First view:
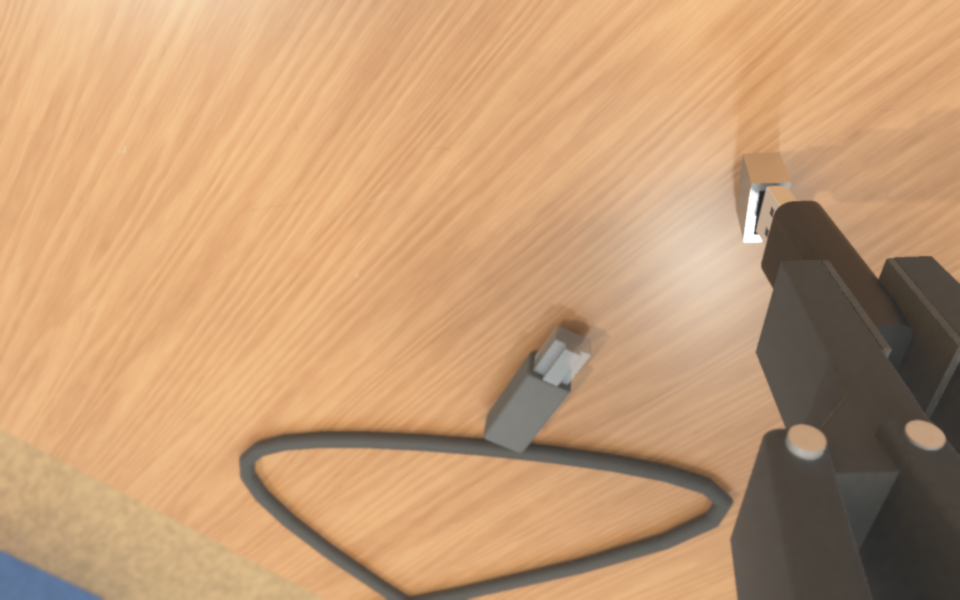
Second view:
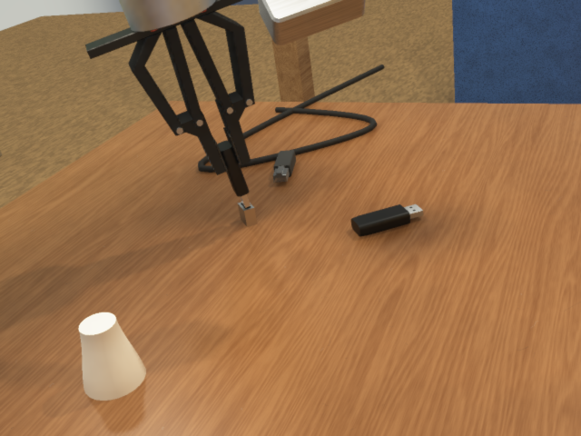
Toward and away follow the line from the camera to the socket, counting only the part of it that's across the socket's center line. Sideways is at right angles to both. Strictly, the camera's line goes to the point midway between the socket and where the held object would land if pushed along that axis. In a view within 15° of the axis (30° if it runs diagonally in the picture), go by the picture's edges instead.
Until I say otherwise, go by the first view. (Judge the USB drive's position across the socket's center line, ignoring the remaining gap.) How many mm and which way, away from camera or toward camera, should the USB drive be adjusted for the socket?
2.5 mm away from the camera.
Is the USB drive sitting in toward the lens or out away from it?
in
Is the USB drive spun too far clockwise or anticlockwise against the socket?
clockwise
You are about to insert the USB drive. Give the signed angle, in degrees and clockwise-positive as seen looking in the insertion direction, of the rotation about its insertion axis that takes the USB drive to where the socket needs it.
-5°
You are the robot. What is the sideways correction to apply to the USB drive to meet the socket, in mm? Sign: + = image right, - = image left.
-1.1 mm
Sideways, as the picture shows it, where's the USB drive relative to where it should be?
Too far right
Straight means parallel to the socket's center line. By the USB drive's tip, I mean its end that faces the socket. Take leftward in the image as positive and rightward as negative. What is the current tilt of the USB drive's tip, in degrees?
9°
